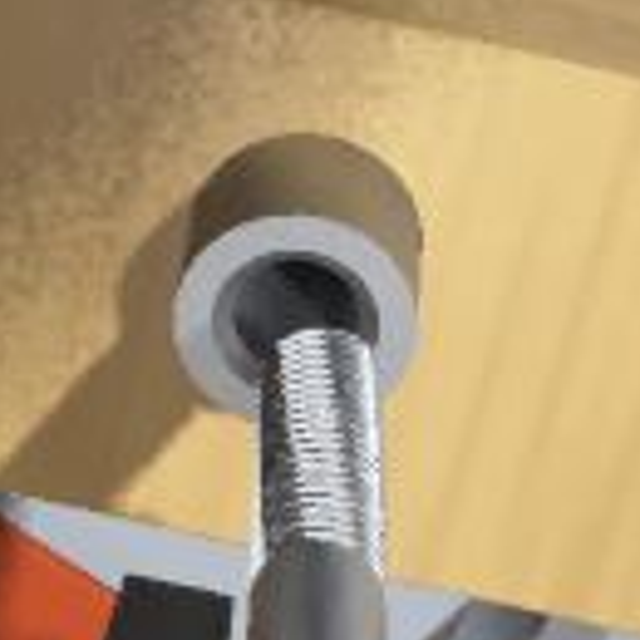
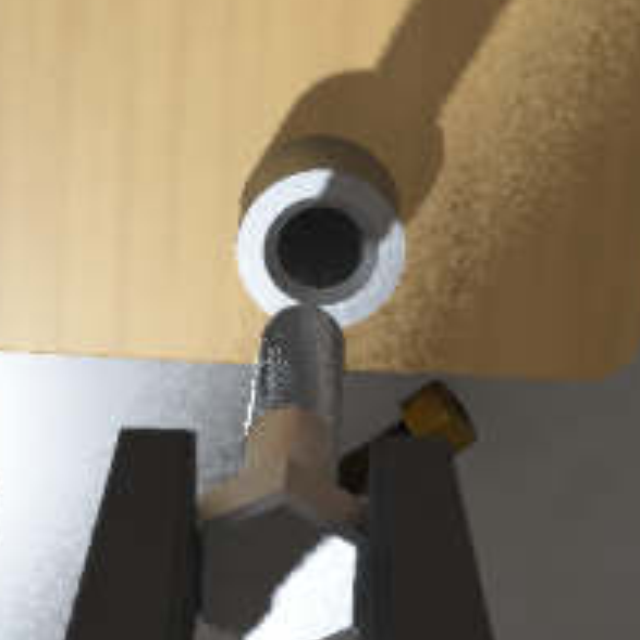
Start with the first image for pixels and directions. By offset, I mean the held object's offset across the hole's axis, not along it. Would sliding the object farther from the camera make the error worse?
No
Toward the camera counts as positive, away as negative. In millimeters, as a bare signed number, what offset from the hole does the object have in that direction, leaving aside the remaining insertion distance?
4.0
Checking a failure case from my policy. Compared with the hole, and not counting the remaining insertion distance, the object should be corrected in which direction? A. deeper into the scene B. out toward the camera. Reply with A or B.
A
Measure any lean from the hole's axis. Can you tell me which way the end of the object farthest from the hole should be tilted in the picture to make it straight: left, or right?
Left
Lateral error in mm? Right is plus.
2.1 mm
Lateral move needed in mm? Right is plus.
-2.1 mm
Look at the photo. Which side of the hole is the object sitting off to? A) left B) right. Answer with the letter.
B
